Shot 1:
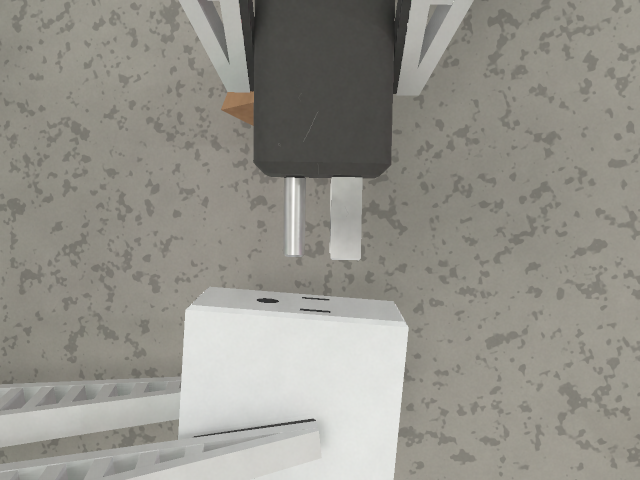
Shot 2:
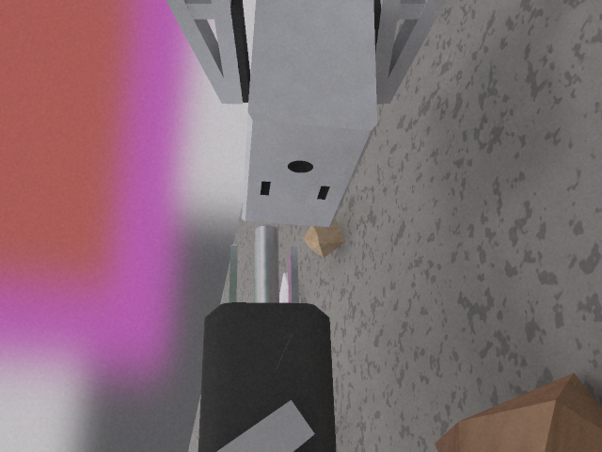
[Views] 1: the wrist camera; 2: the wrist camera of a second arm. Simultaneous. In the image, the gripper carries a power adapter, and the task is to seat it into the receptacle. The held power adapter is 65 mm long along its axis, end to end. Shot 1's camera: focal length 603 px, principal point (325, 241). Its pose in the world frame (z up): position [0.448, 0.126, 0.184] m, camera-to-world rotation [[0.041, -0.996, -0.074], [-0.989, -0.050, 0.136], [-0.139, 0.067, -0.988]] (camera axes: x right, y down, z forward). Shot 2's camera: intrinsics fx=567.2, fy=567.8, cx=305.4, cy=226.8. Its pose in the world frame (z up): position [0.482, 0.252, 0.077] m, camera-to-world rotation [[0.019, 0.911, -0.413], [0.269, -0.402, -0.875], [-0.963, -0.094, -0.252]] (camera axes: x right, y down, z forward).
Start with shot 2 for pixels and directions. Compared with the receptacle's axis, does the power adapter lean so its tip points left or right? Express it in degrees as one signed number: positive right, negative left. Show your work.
Tip at (264, 240)
30 mm back along its center line: (264, 387)
If it were straight, that would be at (256, 388)
The difference has a component of 8.0 px right
At about 5.33 px/mm, that's 8.0 / 5.33 = 1.5 mm
Its back end leans asin(1.5 / 30) = 3° that way, so its tip points left
Answer: -3

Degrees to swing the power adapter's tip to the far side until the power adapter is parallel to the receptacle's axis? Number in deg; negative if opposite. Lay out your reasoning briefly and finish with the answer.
If it were straight, the power adapter would be seen about 69° from end-on
It's seen about 66° from end-on
Its back end leans 69 - 66 = 3° to the near side, so its tip points to the far side
Answer: -3

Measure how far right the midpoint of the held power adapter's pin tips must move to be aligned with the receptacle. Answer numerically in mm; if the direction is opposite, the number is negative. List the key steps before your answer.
Tip at (264, 240), receptacle at (297, 180)
Gap along the axis ≈ 11.9 mm
Pushed straight in, it lands at (267, 189)
Its miss has a component of 29.0 px left
Scale that way ≈ 4.69 px/mm
Offset = 29.0 / 4.69 = 6.2 mm
Answer: 6.2

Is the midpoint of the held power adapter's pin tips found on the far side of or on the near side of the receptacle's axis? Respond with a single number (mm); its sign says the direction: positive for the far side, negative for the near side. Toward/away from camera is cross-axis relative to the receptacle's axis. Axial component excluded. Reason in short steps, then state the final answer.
Shot 2: tip at (264, 240), receptacle at (297, 180)
Shot 1: tip at (320, 256), receptacle at (293, 302)
Let g be the gap along the axis, d the offset away from shot 2's camera, and s the offset to the right in shot 2
s ≈ -6.2 mm
In shot 2 it looks 12.8 mm out along the axis: 0.89 g + 0.45 d + 0.01 s = 12.8
In shot 1 it looks 5.2 mm across the axis (right is positive): 1.0 d - 0.04 s = 5.2
Solving: g = 11.9 mm, d = 5.0 mm
Answer: 5.0
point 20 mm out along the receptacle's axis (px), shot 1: (299, 216)
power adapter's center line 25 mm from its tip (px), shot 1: (322, 141)
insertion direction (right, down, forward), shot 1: [-0.08, 0.99, 0.11]
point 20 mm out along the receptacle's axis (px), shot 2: (294, 271)
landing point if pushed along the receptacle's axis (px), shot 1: (316, 310)

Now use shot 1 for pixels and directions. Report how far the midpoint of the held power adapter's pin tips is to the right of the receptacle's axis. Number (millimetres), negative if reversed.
5.3

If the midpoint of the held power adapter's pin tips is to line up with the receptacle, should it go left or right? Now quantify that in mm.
left, 5.3 mm
